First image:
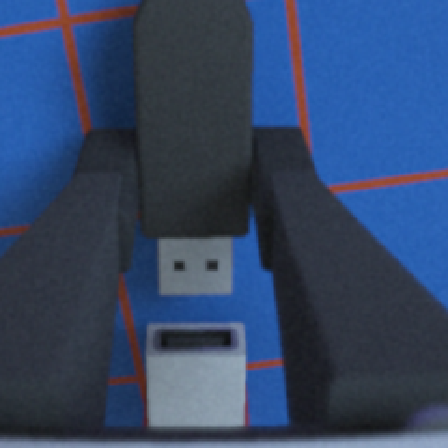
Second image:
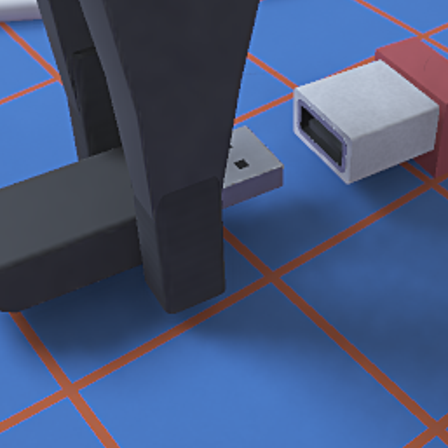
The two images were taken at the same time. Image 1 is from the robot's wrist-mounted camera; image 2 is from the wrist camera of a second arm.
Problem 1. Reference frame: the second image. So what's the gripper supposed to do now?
It's lined up and straight, so slide it straight in.
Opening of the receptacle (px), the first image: [195, 339]
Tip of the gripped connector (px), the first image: [195, 287]
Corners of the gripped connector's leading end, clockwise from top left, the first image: [160, 280], [231, 280], [232, 294], [159, 295]
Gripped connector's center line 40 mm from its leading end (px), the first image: [193, 54]
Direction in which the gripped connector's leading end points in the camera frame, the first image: [0.03, 0.91, 0.41]
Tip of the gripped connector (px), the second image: [264, 154]
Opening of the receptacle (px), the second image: [320, 135]
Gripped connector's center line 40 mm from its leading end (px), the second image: [28, 241]
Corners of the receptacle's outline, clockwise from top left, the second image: [300, 104], [343, 143], [341, 168], [300, 127]
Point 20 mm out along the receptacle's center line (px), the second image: [213, 175]
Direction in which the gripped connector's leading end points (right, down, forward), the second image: [0.88, -0.33, 0.34]
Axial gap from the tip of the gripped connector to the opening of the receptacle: 10.7 mm
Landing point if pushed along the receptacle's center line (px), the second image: [320, 134]
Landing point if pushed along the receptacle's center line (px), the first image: [196, 340]
